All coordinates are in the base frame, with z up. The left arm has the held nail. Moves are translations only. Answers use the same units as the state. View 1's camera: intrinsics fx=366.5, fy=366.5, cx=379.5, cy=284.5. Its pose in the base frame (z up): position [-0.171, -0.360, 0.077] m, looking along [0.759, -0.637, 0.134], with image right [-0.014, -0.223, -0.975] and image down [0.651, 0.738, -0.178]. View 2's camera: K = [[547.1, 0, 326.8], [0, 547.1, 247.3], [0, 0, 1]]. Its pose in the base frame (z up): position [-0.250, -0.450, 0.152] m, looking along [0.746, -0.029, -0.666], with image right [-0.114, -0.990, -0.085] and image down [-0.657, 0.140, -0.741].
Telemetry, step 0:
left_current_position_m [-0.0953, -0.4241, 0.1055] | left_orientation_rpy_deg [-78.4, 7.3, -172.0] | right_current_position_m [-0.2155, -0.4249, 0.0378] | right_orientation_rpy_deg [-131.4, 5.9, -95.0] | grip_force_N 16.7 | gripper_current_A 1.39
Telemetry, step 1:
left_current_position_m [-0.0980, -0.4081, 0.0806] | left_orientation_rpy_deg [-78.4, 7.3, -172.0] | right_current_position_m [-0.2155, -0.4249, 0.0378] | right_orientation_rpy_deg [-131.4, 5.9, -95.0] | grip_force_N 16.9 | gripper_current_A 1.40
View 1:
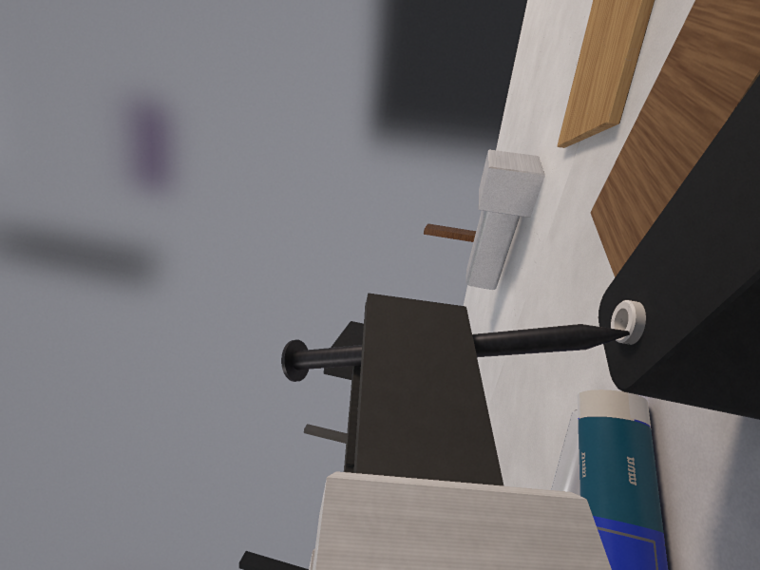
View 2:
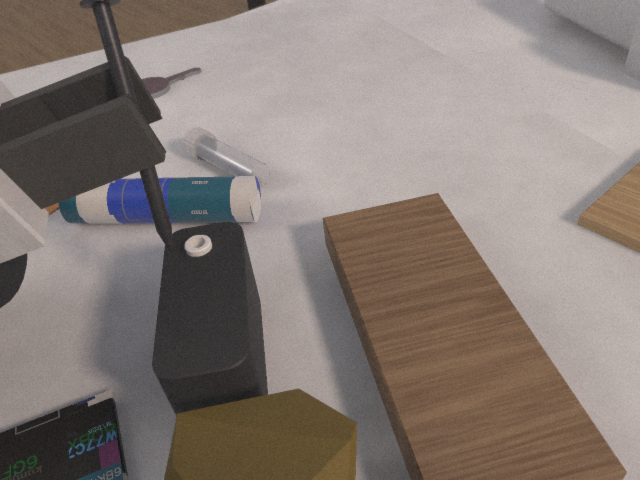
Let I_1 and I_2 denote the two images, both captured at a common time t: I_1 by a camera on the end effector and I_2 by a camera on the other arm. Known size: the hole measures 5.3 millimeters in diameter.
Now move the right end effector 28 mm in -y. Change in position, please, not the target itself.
[0.0000, -0.0280, 0.0000]

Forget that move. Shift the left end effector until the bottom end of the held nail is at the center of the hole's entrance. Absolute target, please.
[-0.0923, -0.4156, 0.0778]
